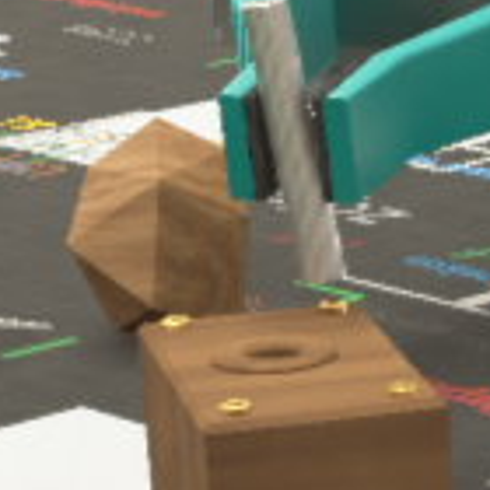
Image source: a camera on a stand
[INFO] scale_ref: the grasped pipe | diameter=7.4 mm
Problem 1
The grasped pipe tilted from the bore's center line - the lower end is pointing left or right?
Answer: right
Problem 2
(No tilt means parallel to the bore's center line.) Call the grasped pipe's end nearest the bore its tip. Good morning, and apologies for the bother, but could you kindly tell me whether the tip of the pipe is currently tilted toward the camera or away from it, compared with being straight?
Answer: Toward
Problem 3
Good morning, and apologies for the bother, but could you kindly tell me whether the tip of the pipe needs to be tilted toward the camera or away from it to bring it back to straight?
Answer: Away
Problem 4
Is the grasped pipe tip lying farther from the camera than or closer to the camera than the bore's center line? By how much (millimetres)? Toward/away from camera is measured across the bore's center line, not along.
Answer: 23.7 mm farther
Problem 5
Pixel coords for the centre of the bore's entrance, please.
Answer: [273, 350]
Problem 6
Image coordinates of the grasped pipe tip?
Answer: [323, 278]
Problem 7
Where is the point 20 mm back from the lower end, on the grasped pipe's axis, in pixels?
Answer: [297, 158]
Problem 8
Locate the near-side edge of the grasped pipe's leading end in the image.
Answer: [324, 282]
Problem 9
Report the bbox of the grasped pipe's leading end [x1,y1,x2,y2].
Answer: [301, 272, 346, 284]
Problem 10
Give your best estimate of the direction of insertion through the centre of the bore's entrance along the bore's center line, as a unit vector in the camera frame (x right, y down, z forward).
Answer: [0.00, 0.96, 0.28]
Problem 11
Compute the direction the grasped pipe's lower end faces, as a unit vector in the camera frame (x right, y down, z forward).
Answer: [0.16, 0.96, 0.24]
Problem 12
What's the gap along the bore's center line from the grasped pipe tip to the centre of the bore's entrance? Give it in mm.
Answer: 5.0 mm
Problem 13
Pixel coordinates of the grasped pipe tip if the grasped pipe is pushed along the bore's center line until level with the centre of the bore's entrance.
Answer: [325, 308]
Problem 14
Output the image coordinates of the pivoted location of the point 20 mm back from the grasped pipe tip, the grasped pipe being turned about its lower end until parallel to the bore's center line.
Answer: [315, 158]
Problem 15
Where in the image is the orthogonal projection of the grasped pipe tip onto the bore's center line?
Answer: [271, 319]
